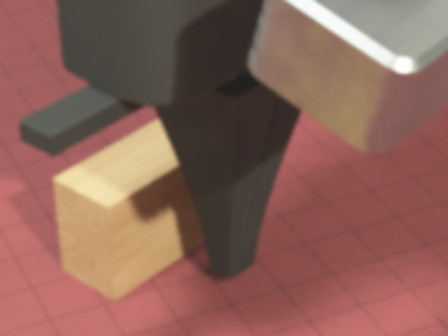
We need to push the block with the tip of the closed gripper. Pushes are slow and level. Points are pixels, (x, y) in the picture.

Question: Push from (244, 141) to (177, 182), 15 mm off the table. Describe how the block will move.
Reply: It slides along with almost no turn.

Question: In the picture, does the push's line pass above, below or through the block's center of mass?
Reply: Through it

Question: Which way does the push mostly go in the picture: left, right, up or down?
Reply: left
